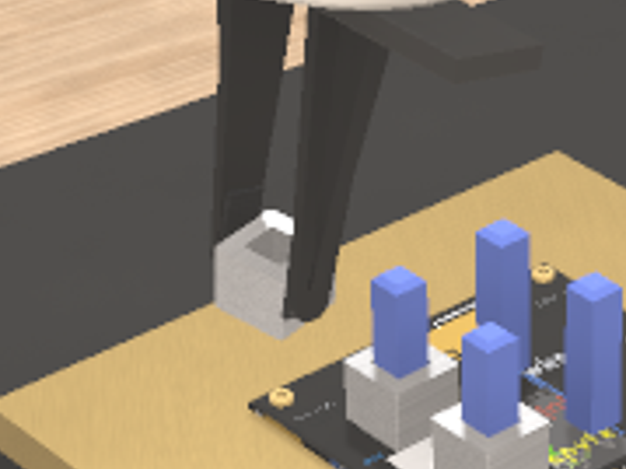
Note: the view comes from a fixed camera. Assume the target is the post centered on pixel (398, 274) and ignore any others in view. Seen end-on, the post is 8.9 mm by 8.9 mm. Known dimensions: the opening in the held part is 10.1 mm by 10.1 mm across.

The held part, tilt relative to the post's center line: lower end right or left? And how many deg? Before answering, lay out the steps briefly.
Lower end at (275, 304)
10 mm back along its center line: (276, 267)
If it were straight, that would be at (272, 265)
The difference has a component of 3.3 px right
At about 4.68 px/mm, that's 3.3 / 4.68 = 0.7 mm
Its top leans asin(0.7 / 10) = 4° that way, so its lower end points left
Final answer: Left, 4 degrees
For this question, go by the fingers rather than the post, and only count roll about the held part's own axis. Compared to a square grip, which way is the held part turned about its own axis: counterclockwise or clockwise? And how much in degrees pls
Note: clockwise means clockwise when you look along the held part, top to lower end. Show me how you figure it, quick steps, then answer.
Across its lower end, its midline runs from (241, 287) to (309, 322)
Square in the fingers, that would run from (248, 283) to (302, 326)
So it's rolled about 13° counterclockwise
Final answer: Counterclockwise, 13 degrees
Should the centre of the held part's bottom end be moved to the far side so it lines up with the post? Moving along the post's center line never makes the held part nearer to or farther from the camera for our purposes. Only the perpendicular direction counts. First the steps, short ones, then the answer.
Lower end at (275, 304), post at (398, 274)
Gap along the axis ≈ 1.4 mm
Pushed straight on, it lands at (275, 309)
Its miss has a component of 30.1 px to the near side
Scale that way ≈ 2.44 px/mm
Offset = 30.1 / 2.44 = 12.3 mm
Final answer: Yes
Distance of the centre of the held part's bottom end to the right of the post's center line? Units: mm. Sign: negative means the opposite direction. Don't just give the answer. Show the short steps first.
Lower end at (275, 304), post at (398, 274)
Gap along the axis ≈ 1.4 mm
Pushed straight on, it lands at (275, 309)
Its miss has a component of 124.5 px left
Scale that way ≈ 4.58 px/mm
Offset = 124.5 / 4.58 = 27.2 mm
Final answer: -27.2
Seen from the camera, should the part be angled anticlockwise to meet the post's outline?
No
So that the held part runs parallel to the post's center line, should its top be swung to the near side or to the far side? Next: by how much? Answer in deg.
Far side, 5 degrees
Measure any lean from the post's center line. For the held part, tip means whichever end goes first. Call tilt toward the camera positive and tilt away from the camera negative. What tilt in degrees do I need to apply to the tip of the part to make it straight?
+5°
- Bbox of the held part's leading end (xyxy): [213, 267, 336, 342]
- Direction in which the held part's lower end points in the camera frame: [-0.10, 0.75, 0.65]
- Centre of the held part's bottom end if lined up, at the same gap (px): (398, 269)
